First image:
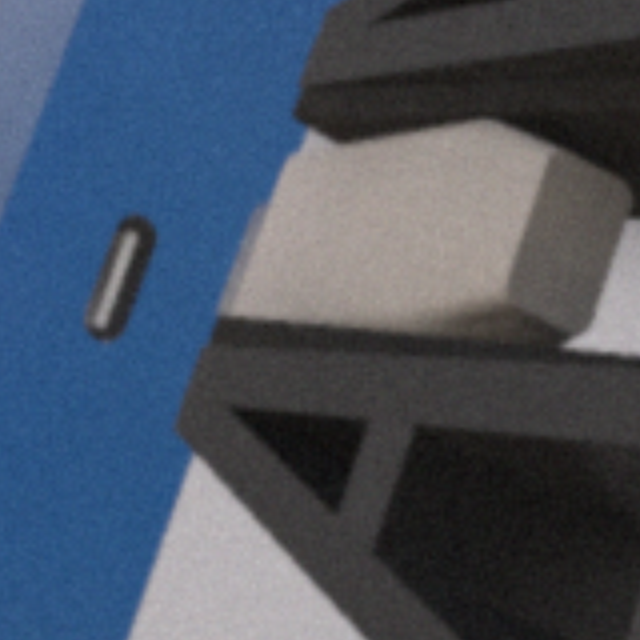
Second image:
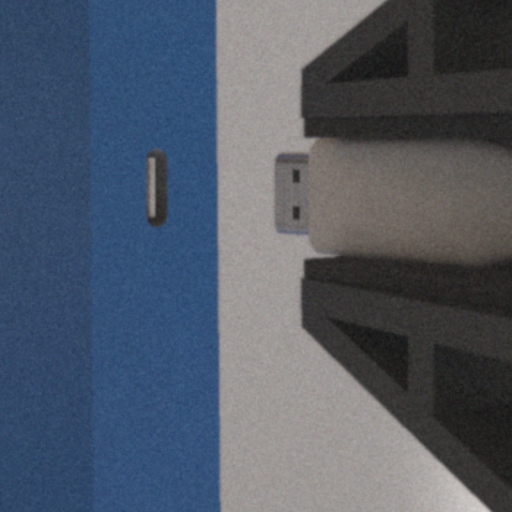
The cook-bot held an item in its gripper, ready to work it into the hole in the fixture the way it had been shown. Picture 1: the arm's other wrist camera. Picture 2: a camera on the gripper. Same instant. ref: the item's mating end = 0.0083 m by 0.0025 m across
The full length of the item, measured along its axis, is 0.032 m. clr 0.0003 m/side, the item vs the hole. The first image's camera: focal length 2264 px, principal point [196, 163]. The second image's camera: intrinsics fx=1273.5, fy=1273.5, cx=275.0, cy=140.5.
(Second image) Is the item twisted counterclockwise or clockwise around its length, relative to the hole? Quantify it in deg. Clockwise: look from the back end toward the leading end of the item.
clockwise, 1°
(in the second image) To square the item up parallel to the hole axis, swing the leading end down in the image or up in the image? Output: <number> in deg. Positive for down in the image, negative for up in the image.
0
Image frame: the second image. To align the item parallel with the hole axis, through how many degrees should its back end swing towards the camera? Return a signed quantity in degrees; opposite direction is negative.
0
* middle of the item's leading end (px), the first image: [252, 267]
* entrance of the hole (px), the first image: [121, 278]
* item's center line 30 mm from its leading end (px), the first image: [539, 245]
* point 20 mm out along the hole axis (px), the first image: [254, 267]
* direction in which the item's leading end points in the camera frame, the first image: [-0.42, 0.08, 0.91]
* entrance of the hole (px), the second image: [156, 187]
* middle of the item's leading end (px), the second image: [281, 193]
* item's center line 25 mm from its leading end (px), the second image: [483, 201]
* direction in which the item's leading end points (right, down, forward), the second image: [-0.70, 0.00, 0.71]
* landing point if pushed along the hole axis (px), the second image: [157, 188]
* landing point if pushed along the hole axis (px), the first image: [120, 277]
